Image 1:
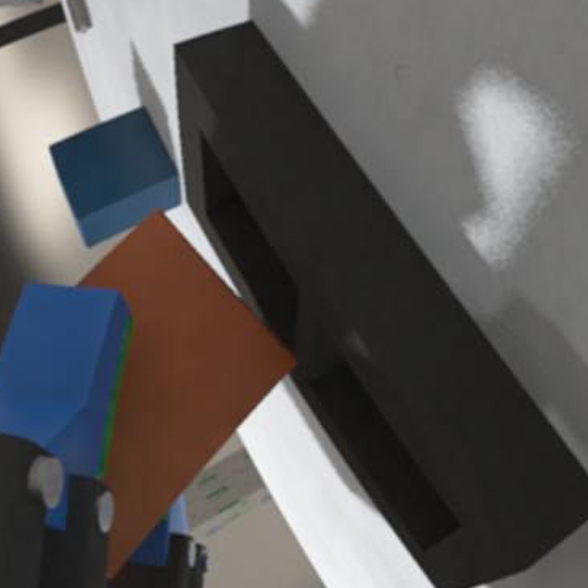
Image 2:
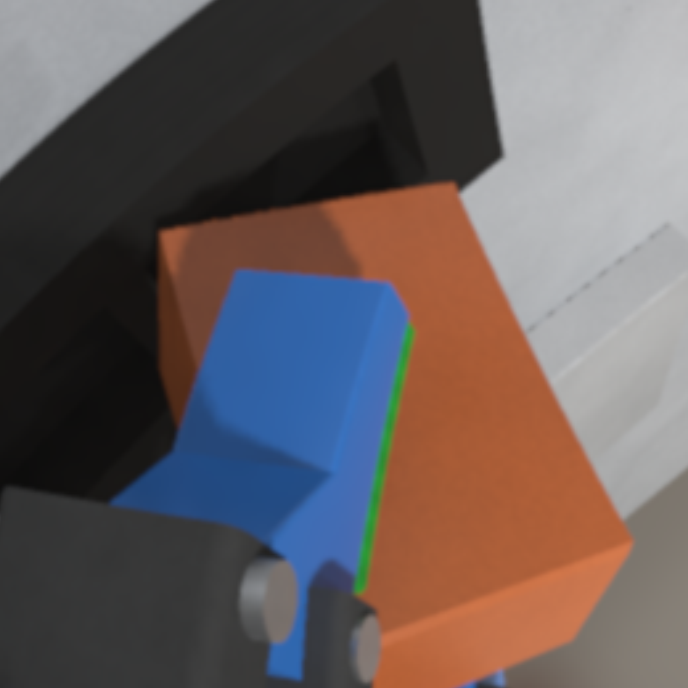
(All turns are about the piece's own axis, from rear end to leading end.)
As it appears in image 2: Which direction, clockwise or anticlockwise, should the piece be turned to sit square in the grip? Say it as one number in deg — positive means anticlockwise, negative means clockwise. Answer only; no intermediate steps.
28
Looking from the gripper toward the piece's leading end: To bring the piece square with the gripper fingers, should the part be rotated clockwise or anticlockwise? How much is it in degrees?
anticlockwise, 28 deg
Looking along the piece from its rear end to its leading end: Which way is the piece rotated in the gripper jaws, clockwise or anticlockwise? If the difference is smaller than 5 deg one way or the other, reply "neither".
clockwise
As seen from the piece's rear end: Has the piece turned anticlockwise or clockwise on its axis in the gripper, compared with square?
clockwise
